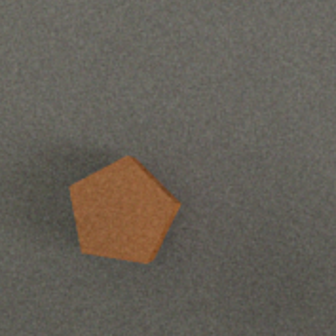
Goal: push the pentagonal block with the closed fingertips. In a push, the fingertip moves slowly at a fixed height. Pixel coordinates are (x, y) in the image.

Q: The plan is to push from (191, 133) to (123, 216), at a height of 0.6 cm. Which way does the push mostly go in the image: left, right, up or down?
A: down

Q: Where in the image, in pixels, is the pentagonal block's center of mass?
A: (124, 212)

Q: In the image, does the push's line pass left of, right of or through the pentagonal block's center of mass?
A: Through it

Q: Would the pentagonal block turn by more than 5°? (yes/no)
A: no
